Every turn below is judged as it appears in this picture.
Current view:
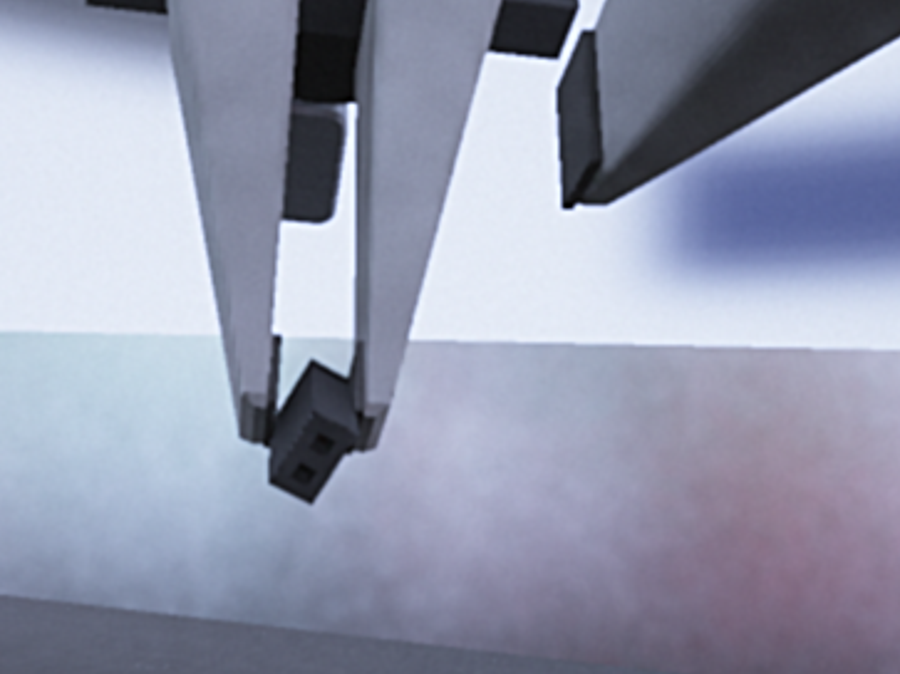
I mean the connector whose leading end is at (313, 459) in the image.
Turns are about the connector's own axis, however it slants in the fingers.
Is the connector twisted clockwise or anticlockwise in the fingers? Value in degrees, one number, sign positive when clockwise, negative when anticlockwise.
+24.8
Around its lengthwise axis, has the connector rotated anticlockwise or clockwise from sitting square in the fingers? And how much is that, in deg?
Clockwise, 24.8°
